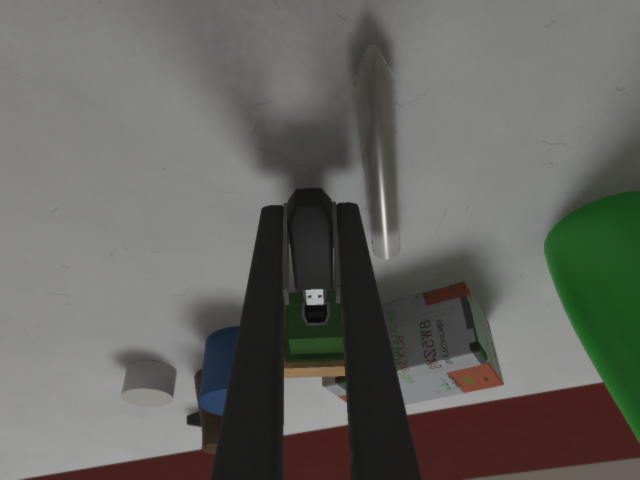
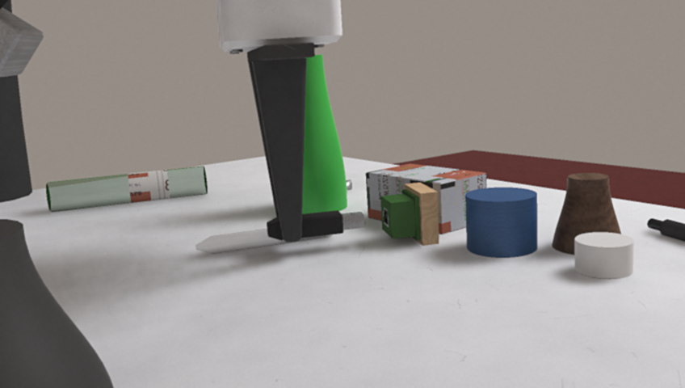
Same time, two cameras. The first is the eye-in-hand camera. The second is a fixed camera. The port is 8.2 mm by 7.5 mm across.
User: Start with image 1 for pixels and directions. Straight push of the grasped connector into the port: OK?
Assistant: Yes. It's lined up and straight, so guide it straight in.
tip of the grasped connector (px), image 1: (315, 295)
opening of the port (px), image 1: (315, 313)
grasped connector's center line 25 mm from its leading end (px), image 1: (312, 253)
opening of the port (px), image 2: (385, 216)
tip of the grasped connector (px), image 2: (362, 219)
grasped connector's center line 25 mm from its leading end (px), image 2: (316, 224)
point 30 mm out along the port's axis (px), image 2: (331, 222)
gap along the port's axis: 12.7 mm
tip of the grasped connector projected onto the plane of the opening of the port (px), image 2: (385, 216)
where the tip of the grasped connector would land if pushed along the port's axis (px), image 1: (316, 313)
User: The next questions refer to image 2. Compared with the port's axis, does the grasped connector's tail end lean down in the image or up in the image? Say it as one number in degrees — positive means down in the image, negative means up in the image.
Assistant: 0.0
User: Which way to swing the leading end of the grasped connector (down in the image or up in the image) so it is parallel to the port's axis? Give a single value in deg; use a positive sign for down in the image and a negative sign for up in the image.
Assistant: 0.0
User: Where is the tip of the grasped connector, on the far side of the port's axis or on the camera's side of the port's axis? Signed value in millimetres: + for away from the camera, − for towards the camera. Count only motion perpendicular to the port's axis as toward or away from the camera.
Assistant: 0.0
